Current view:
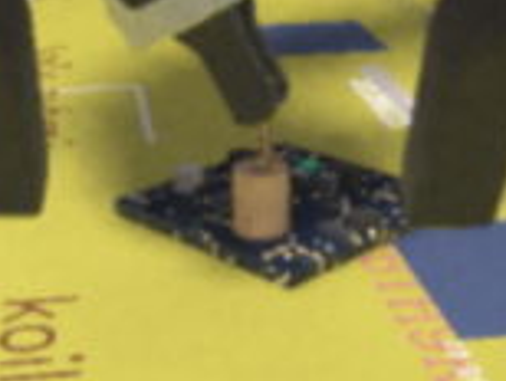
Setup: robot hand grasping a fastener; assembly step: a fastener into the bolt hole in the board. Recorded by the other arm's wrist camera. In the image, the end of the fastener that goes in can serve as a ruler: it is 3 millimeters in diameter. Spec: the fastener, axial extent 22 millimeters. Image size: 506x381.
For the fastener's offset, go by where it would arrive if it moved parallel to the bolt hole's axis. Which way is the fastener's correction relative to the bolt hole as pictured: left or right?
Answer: Left
